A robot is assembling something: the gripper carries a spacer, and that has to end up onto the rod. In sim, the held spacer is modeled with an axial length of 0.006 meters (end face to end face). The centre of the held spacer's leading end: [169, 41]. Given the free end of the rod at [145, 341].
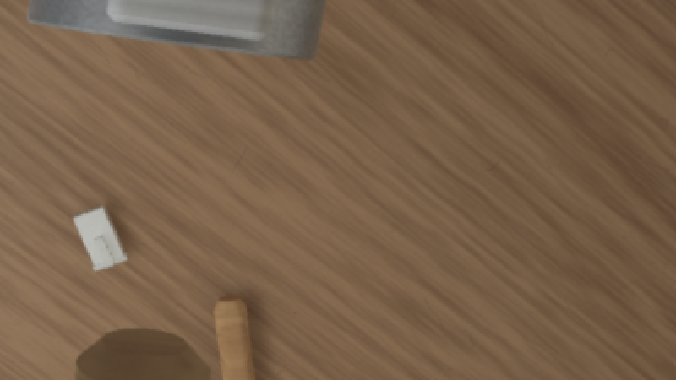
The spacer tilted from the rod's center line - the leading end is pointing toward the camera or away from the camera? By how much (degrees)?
Away, 2°

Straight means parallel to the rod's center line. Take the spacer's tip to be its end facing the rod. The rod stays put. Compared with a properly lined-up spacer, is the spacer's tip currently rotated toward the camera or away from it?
The tip is rotated 2° away from the camera.

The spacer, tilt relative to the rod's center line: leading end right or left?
Left

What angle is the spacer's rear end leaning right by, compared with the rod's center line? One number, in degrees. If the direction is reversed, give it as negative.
4

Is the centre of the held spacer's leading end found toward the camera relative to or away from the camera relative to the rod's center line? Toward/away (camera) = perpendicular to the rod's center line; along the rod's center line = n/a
Away

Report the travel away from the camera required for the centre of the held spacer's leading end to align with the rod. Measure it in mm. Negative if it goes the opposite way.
-15
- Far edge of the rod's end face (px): [146, 328]
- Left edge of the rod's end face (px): [102, 338]
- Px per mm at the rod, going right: 12.6
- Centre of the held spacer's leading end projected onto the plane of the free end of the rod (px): [151, 290]
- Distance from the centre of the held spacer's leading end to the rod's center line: 15 mm
